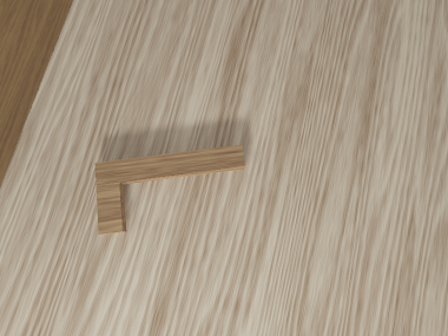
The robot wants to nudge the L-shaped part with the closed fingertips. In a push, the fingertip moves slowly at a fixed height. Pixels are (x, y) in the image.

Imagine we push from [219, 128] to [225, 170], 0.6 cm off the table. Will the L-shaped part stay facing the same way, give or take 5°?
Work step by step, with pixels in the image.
In the image, it goes mostly down.
The center of mass is at [157, 176].
The push's line passes right of the center of mass.
Pushing down, right of the center of mass, turns it clockwise.
Answer: No.
